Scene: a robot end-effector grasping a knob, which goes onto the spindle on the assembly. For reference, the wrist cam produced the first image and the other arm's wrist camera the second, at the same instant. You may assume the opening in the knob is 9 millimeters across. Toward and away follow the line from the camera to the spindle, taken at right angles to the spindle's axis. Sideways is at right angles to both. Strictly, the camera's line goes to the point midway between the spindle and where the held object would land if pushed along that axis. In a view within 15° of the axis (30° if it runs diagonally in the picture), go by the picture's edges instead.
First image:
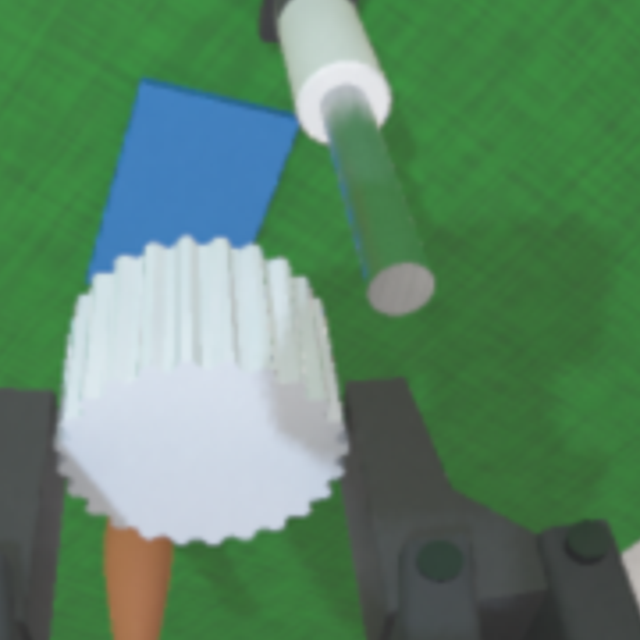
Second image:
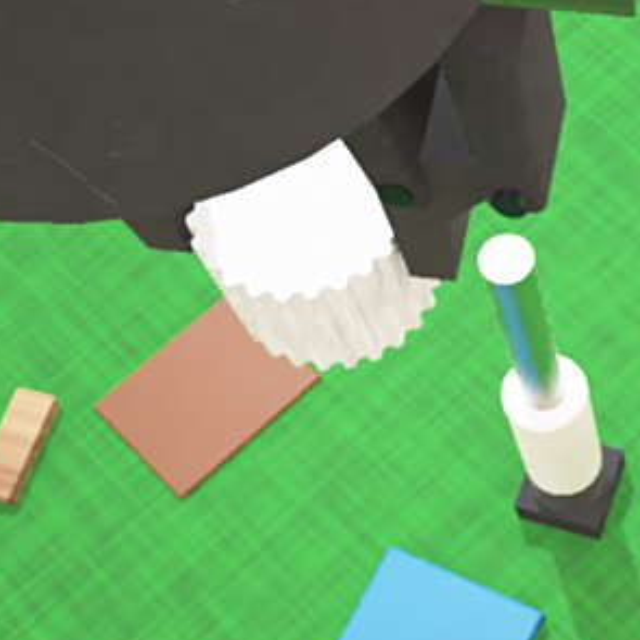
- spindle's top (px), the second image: (506, 259)
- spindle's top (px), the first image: (401, 289)
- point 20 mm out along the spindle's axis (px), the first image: (434, 401)
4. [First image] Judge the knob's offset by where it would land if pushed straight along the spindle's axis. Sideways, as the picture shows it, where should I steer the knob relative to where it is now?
Further right
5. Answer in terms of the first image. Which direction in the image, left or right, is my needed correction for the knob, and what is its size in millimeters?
Right, 27.1 mm
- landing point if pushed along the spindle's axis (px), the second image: (339, 278)
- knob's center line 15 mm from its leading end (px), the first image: (200, 421)
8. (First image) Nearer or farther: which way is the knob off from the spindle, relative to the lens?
Farther
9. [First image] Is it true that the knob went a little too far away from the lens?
Yes
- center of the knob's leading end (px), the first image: (198, 338)
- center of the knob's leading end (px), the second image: (338, 276)
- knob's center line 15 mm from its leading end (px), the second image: (312, 224)
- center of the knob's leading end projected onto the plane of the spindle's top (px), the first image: (198, 336)
